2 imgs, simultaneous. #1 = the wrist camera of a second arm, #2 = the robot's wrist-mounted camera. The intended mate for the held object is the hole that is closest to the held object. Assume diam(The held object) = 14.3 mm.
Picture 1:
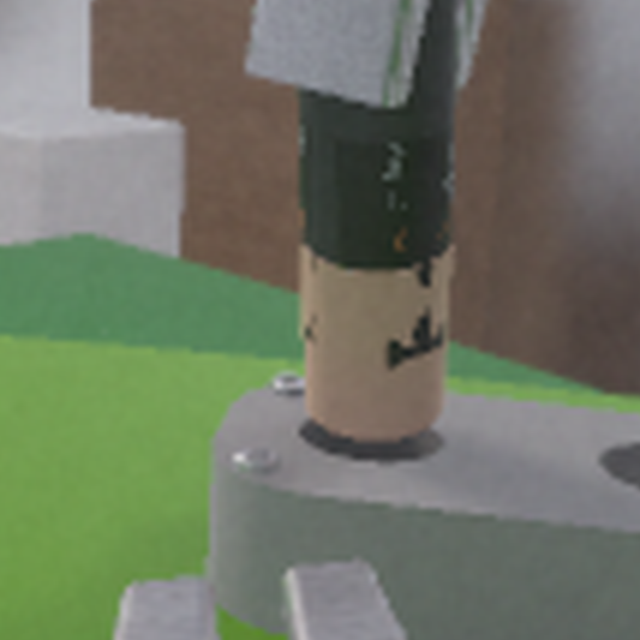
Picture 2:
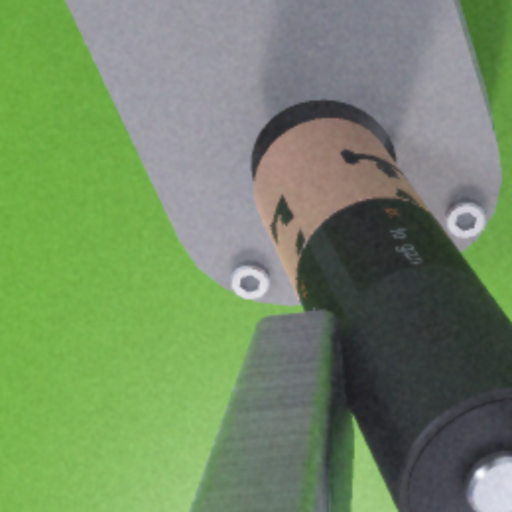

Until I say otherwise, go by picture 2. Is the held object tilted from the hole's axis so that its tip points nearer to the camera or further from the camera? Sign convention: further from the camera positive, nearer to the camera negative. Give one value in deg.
4
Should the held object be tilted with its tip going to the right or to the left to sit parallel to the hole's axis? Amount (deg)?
15° right
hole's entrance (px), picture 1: [371, 435]
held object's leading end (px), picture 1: [374, 403]
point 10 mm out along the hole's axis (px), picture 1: [379, 342]
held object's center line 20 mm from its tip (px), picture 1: [376, 227]
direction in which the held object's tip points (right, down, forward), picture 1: [0.05, 0.77, 0.64]
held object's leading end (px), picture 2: [322, 183]
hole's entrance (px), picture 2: [324, 167]
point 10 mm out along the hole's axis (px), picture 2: [321, 213]
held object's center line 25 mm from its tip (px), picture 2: [393, 302]
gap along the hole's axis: 3.5 mm
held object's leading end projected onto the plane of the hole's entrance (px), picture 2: [323, 167]
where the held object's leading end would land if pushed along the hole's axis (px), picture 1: [371, 435]
